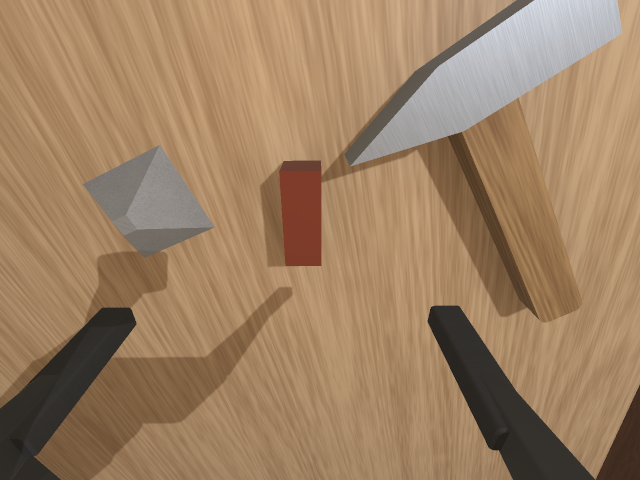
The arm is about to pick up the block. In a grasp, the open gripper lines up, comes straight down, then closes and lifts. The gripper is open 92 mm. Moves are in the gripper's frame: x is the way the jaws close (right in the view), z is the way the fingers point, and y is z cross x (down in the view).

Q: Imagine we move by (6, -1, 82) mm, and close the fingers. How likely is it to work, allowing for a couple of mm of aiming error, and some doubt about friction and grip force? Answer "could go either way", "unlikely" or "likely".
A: could go either way
